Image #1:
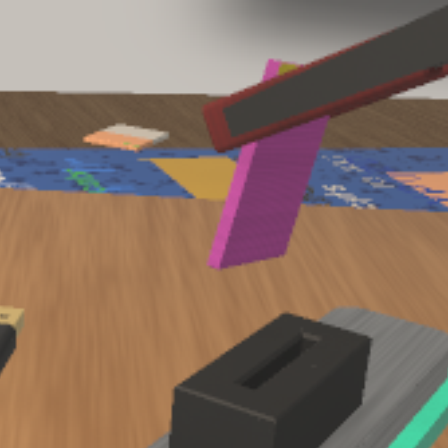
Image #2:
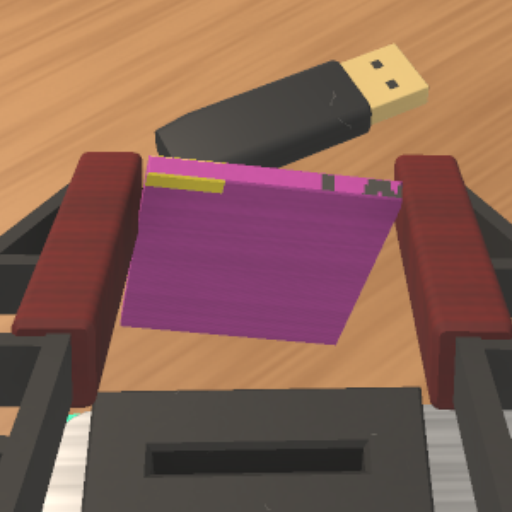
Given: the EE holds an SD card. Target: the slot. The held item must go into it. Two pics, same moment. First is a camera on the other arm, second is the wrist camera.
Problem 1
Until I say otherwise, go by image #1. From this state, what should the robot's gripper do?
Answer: Swing the SD card's back end 10° left and 5° to the near side, pivoting on its bottom. Move the SD card 7.2 mm right. Then slide it straight in.
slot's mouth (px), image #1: (280, 359)
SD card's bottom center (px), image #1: (247, 260)
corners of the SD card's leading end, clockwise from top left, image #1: (206, 265), (273, 251), (284, 256), (218, 270)
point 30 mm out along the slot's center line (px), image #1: (302, 185)
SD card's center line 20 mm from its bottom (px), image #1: (284, 141)
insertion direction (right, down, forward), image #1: [-0.09, 0.93, 0.36]
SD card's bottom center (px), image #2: (229, 327)
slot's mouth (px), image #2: (258, 458)
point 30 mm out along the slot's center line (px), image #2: (257, 310)
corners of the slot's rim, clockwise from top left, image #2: (151, 448), (363, 444), (365, 468), (149, 471)
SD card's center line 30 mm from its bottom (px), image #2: (274, 188)
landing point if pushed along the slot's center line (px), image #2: (231, 405)
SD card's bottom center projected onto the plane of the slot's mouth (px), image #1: (237, 354)
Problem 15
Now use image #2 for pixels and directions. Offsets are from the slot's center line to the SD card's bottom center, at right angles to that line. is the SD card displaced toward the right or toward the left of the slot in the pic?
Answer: toward the left
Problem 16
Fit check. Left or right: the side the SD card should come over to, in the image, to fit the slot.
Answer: Right
